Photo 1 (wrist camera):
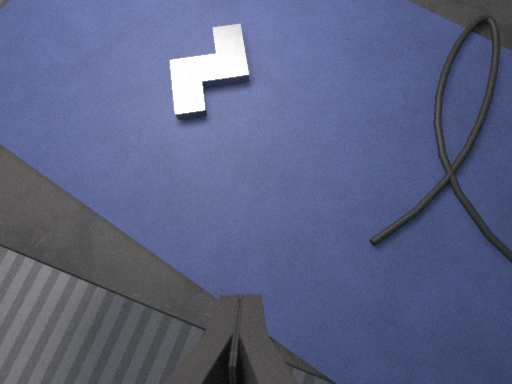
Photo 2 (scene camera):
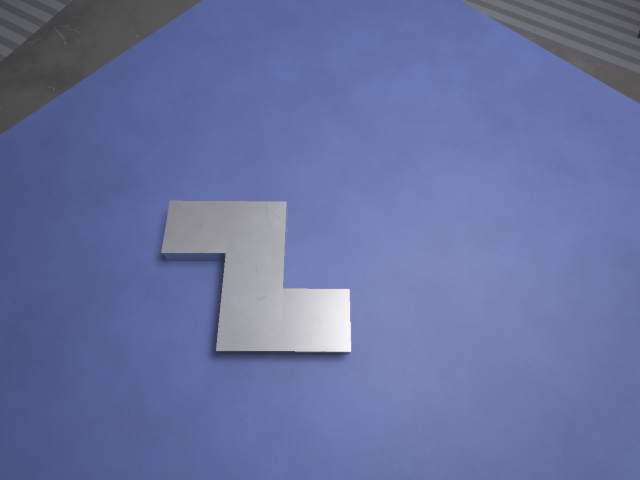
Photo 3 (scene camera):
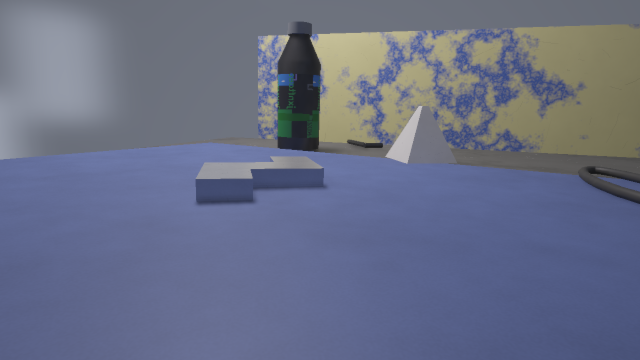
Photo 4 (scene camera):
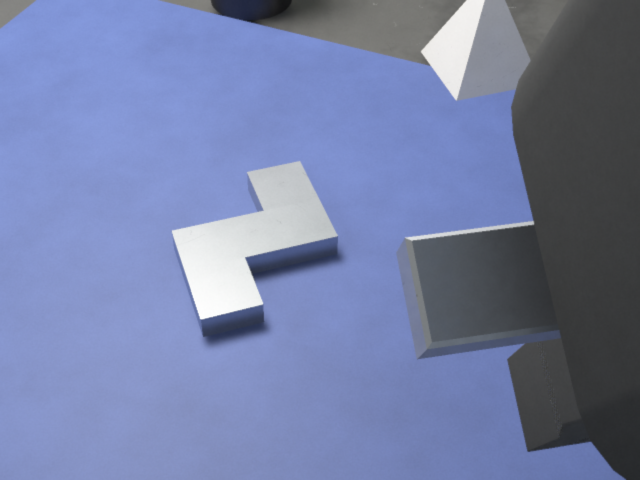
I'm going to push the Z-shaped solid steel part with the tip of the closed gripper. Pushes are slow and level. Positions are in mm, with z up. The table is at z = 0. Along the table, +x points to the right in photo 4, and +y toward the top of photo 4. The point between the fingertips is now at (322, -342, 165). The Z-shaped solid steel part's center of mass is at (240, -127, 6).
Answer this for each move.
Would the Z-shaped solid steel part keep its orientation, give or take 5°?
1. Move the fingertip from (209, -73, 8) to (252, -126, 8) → No
